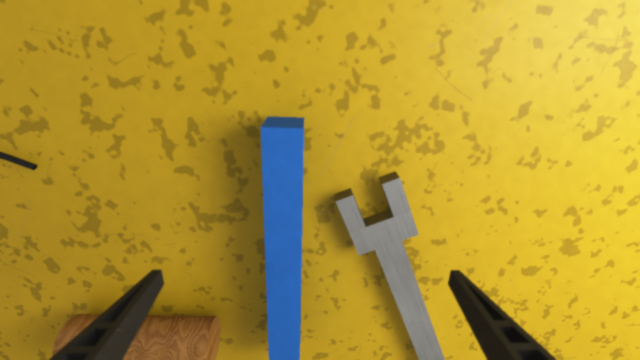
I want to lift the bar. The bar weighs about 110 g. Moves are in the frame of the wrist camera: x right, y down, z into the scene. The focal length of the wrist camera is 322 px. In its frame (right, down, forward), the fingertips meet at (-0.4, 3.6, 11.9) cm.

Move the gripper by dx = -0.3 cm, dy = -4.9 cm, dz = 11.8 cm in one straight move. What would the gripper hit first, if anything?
The wrench

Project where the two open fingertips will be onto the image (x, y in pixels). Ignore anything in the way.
(237, 161) and (380, 163)

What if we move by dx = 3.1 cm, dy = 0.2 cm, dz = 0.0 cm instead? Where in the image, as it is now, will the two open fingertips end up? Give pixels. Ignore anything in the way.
(247, 281) and (531, 281)

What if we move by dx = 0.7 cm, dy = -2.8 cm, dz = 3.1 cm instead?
(211, 195) and (437, 197)

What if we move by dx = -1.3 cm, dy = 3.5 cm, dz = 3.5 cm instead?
(171, 328) and (392, 327)

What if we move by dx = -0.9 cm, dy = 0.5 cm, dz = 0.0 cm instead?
(139, 291) and (426, 291)

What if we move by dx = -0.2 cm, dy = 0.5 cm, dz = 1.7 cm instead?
(177, 276) and (428, 277)

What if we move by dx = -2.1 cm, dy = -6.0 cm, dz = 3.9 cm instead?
(159, 129) and (375, 132)

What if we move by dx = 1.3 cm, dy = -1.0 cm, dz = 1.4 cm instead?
(210, 242) and (466, 243)

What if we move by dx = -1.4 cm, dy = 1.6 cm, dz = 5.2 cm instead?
(183, 277) and (383, 277)
